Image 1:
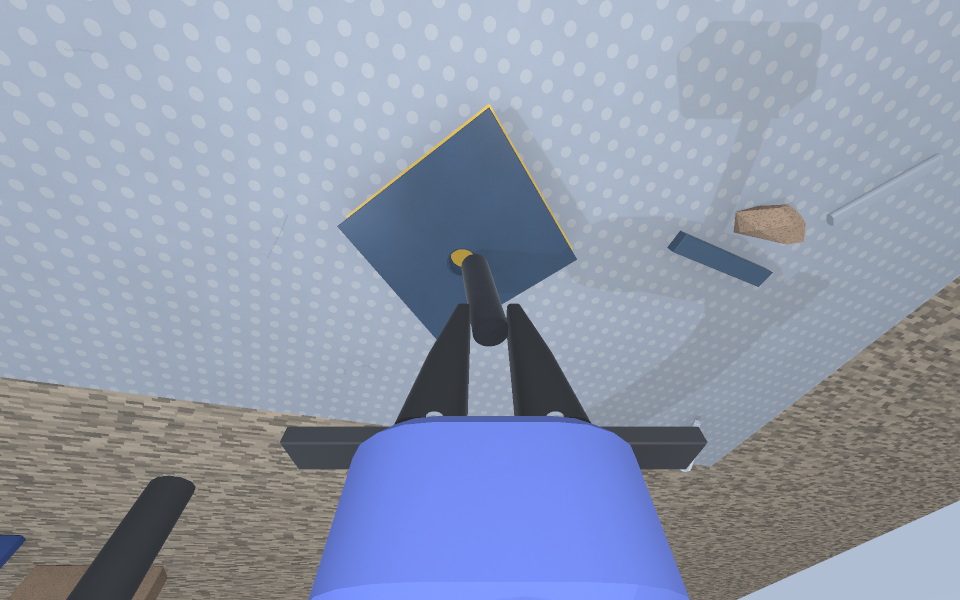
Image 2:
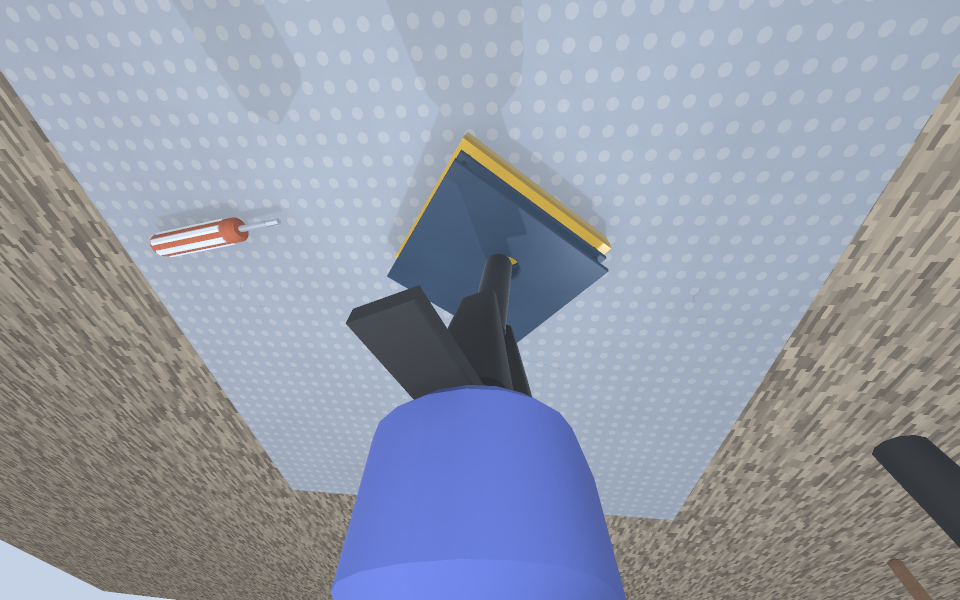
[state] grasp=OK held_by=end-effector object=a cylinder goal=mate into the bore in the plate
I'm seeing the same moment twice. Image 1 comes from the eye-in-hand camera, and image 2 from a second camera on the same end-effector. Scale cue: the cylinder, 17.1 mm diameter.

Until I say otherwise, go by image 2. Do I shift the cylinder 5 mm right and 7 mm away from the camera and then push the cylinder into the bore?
Not yet. Tilt the cylinder's back end 9 degrees away from the camera, pivoting on its tip. Then make that move, and guide it straight in.
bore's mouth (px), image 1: (462,263)
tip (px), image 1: (474,266)
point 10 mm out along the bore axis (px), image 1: (461,268)
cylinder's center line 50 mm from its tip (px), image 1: (485,311)
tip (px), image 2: (498,266)
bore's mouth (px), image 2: (505,268)
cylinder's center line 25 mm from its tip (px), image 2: (494,286)
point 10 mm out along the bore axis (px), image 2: (503,278)
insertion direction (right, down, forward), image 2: [0.19, -0.66, 0.73]
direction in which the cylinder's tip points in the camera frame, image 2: [0.13, -0.54, 0.83]
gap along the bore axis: 8 mm
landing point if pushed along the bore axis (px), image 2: (500,259)
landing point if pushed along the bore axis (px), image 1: (474,262)
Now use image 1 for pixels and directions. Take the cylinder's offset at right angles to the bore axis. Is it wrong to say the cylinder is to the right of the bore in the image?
No
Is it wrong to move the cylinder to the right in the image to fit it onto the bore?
Yes
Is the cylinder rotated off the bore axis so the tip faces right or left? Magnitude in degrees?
left, 8 degrees
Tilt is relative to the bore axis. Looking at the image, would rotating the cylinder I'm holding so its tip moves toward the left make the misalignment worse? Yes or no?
Yes
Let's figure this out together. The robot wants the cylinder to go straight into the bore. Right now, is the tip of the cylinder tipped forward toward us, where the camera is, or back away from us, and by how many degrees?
Forward toward us, 6 degrees.
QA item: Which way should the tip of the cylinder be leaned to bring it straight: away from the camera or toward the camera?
The tip should be leaned 6° away from the camera.
